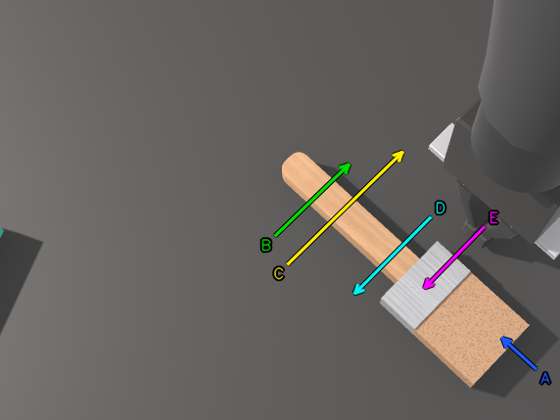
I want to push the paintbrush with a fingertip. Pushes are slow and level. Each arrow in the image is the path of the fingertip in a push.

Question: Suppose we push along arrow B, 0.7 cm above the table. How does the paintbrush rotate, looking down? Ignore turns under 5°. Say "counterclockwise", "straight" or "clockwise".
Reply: clockwise
